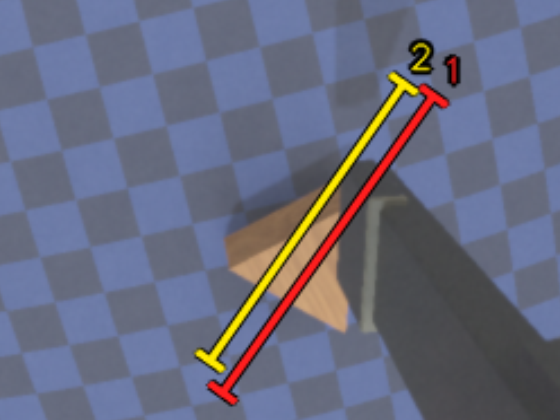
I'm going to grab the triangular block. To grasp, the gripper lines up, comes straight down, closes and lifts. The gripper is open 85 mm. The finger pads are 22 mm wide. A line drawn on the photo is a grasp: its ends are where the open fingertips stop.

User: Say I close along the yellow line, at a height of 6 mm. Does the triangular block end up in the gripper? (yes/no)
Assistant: yes
